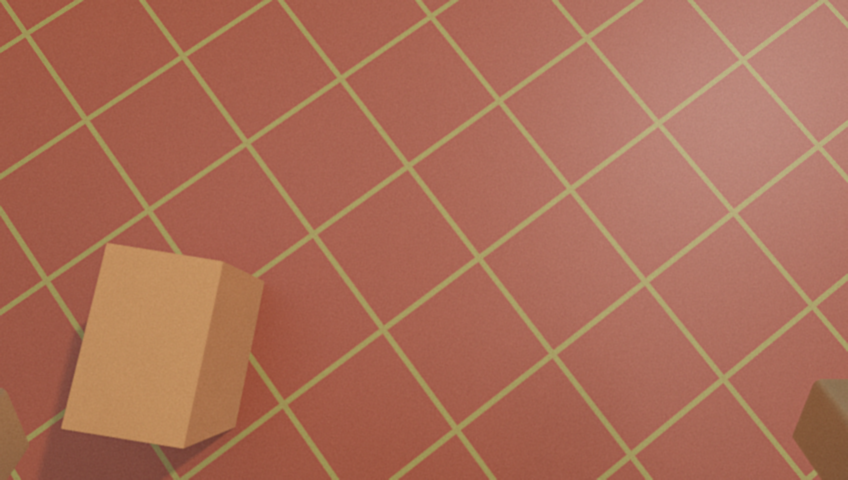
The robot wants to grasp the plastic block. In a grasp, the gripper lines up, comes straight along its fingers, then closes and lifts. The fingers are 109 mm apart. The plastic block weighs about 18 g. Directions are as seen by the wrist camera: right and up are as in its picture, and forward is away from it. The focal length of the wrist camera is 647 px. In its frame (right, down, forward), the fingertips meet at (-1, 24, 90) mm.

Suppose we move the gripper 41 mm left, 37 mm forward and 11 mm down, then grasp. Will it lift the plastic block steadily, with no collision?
Yes
